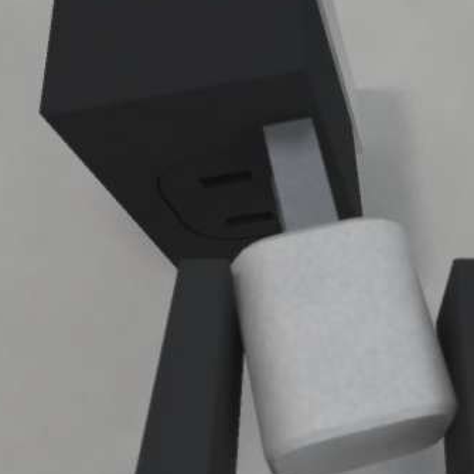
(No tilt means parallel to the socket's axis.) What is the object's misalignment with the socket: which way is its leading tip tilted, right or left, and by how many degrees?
Left, 8.5 degrees
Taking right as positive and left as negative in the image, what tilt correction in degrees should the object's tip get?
8.5°
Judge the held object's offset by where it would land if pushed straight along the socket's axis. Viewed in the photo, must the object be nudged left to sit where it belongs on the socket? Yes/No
Yes
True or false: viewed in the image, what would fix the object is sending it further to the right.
False
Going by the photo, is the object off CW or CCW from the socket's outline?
It's off 9.7° CW.
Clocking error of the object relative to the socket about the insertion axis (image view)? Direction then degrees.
CW 9.7 deg
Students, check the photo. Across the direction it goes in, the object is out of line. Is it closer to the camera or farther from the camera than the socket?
Closer
